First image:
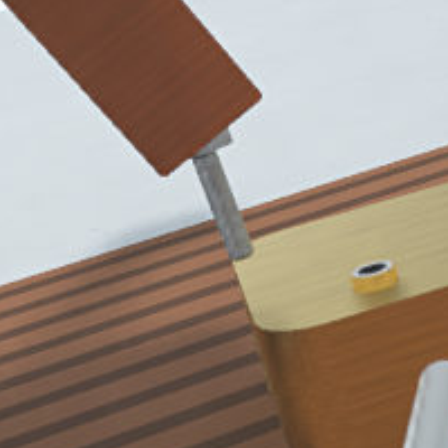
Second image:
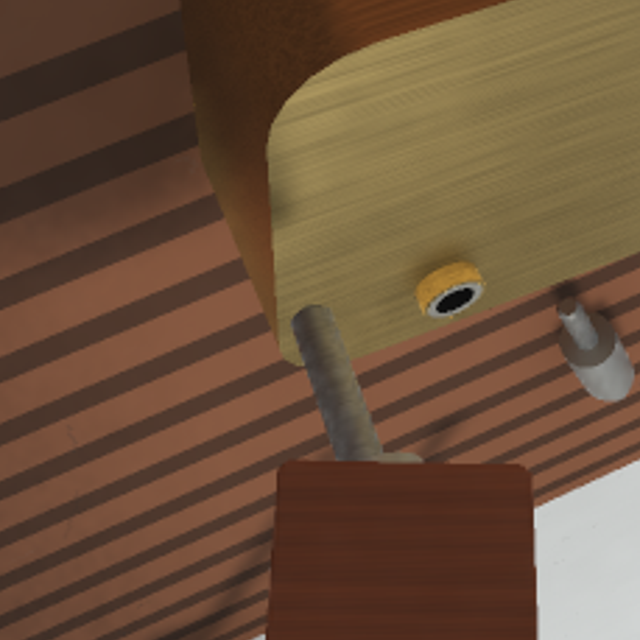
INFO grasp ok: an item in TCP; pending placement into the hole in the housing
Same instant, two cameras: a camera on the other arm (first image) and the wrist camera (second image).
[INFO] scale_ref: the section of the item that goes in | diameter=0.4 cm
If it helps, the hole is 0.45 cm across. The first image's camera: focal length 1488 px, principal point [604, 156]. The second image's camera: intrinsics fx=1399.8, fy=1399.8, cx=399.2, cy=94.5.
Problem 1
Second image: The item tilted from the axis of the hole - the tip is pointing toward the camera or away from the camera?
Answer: away

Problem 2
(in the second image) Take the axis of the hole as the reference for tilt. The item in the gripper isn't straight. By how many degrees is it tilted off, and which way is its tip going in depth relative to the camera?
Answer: 7.2°, tip away from the camera

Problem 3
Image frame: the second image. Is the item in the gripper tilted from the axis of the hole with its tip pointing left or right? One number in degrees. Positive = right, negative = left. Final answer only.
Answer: 3.0

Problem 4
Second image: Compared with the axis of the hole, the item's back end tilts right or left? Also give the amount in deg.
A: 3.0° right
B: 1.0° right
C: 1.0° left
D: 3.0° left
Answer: D

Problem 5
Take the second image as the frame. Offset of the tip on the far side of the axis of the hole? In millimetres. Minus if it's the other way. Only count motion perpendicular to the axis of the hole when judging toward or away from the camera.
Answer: -19.1

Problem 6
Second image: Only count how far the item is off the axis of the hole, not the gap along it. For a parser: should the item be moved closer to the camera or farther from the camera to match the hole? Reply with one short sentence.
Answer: It should be moved farther from the camera.
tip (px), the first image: [243, 258]
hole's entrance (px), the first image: [372, 269]
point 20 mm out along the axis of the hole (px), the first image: [340, 145]
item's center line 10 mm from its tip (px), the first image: [221, 199]
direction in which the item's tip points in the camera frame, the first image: [0.31, 0.93, 0.18]
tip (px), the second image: [309, 313]
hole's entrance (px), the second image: [455, 300]
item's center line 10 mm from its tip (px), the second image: [341, 404]
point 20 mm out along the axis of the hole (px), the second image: [540, 468]
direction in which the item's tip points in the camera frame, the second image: [-0.32, -0.70, 0.63]
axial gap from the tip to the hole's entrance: 3.1 mm
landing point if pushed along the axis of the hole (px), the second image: [297, 286]
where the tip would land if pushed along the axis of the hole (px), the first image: [248, 276]

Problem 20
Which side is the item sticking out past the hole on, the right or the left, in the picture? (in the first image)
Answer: left

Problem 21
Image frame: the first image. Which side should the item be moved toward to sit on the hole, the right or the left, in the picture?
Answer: right
